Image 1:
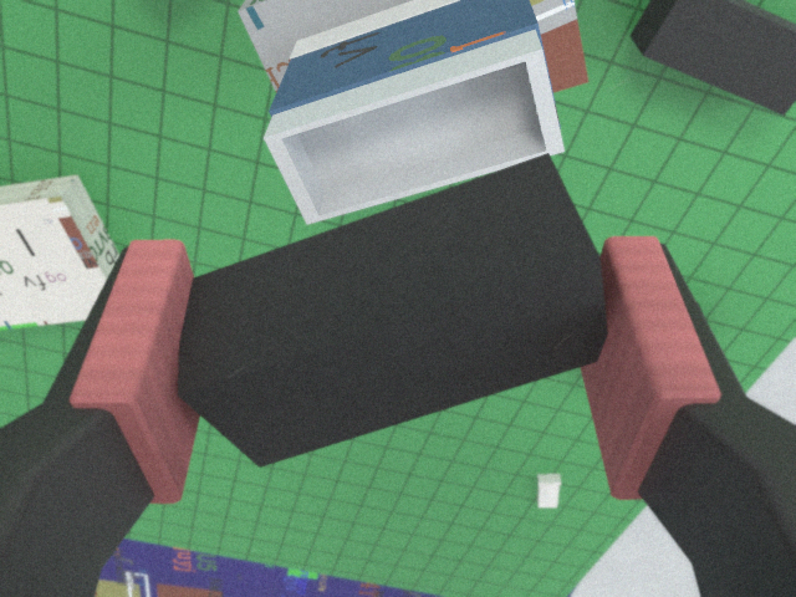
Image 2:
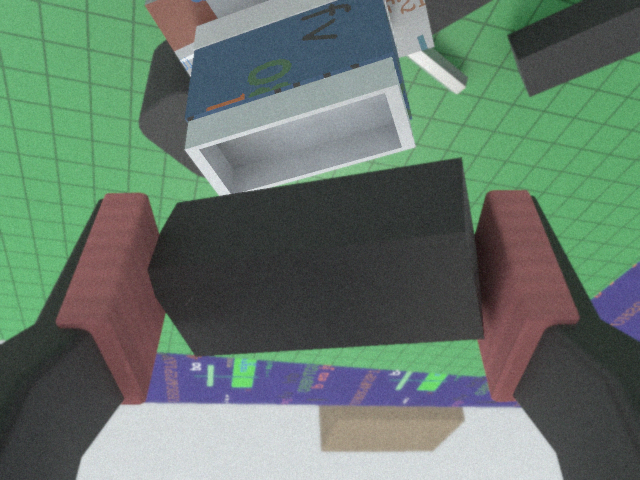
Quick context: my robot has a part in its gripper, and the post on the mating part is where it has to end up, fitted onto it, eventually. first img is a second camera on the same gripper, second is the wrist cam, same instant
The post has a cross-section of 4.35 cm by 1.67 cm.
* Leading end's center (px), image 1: (383, 268)
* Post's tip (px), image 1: (413, 144)
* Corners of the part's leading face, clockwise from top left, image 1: (180, 280), (547, 151), (565, 258), (253, 362)
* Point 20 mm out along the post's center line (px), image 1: (411, 213)
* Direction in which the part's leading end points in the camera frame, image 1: [-0.18, -0.76, 0.63]
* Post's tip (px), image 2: (301, 148)
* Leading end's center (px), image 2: (326, 229)
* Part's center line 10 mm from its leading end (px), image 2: (316, 271)
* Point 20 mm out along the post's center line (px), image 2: (305, 225)
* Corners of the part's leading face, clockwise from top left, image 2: (177, 201), (461, 155), (478, 258), (224, 285)
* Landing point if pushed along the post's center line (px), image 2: (318, 127)
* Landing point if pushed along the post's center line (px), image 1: (391, 174)
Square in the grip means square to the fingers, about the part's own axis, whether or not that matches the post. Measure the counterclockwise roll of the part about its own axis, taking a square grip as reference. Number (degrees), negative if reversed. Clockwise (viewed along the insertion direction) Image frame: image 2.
16.8
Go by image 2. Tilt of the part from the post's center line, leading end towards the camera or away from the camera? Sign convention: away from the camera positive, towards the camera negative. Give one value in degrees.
11.9
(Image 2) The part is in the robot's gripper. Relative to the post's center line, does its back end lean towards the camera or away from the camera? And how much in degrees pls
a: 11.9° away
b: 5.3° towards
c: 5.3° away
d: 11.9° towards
d
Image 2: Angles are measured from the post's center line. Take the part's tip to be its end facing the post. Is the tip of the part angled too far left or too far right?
Too far right
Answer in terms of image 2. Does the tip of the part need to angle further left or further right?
Further left
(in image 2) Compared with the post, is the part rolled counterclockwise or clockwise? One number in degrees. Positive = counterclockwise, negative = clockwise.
-1.4
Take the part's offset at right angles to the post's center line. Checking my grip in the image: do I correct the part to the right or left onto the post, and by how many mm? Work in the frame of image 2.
Left, 4 mm
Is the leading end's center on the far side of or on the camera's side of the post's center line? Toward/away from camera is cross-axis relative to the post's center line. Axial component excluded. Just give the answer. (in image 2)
Camera's side
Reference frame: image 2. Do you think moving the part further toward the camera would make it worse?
Yes
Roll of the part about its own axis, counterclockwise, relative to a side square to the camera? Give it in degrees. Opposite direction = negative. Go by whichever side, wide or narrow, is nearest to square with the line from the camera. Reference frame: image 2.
26.7
